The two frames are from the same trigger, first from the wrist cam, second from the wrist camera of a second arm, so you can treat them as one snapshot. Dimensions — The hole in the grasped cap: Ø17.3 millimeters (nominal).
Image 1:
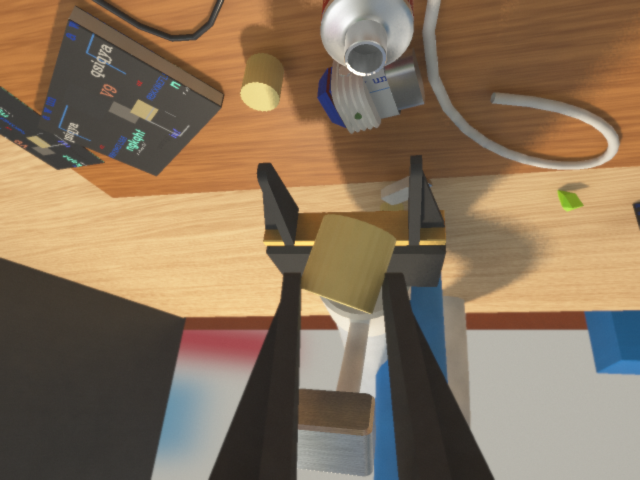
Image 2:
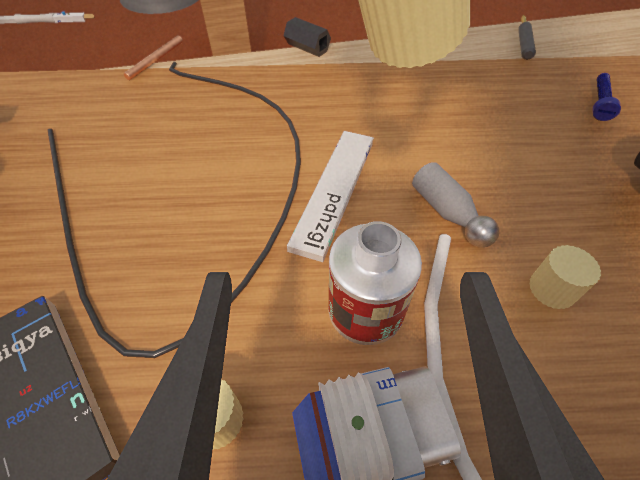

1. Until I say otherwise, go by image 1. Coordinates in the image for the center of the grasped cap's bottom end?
(359, 229)
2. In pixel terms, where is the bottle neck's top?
(365, 59)
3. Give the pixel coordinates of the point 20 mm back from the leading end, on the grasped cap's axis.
(336, 296)
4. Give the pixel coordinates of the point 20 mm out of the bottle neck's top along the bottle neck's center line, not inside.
(363, 101)
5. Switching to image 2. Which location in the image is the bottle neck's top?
(379, 237)
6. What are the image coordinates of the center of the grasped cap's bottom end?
(417, 30)
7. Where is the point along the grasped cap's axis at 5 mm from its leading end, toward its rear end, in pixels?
(415, 10)
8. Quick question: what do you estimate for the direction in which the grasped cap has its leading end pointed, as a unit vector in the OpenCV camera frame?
[0.31, 0.41, 0.86]
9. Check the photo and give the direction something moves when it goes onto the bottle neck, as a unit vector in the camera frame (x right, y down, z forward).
[0.00, 0.59, 0.80]
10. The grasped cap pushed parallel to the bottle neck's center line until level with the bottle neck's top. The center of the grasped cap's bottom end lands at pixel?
(380, 228)
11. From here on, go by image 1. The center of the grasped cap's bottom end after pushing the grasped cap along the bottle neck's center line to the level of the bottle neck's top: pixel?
(366, 49)
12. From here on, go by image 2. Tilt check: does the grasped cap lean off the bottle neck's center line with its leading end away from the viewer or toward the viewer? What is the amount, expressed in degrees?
away, 15°
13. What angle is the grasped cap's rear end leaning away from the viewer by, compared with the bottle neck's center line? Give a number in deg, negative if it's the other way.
-15
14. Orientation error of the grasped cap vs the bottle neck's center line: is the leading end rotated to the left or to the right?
right
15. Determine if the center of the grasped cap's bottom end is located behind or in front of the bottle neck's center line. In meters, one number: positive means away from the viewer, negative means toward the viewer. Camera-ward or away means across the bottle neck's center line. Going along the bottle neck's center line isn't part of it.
0.0043
